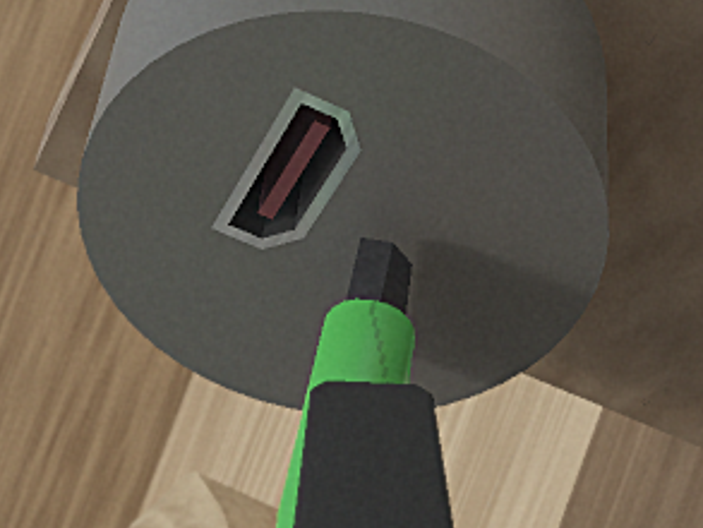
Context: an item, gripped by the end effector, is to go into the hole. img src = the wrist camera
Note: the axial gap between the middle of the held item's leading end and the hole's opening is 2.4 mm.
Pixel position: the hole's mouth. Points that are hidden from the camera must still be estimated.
[291, 177]
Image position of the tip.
[381, 300]
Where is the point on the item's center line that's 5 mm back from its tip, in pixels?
[372, 341]
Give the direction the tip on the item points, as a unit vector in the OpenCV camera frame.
[0.18, -0.74, 0.64]
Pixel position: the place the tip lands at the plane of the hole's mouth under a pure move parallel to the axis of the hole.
[383, 280]
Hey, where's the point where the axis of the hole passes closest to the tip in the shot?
[288, 197]
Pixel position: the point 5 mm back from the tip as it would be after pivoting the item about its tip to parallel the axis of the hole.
[377, 341]
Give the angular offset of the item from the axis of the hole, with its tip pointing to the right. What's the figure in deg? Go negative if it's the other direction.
4
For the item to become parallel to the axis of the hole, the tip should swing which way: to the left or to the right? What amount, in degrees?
left, 4 degrees
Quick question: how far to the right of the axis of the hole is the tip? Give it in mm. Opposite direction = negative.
9
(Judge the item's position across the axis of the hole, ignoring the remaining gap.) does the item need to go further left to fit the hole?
yes
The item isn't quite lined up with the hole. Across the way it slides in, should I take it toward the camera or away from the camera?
toward
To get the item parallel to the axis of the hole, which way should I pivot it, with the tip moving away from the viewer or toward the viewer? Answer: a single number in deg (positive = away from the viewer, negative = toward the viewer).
1
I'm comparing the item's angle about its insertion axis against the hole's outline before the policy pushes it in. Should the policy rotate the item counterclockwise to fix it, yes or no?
No.
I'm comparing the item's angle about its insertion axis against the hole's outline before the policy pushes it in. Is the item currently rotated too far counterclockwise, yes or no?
Yes.
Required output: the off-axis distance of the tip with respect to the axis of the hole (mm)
13 mm
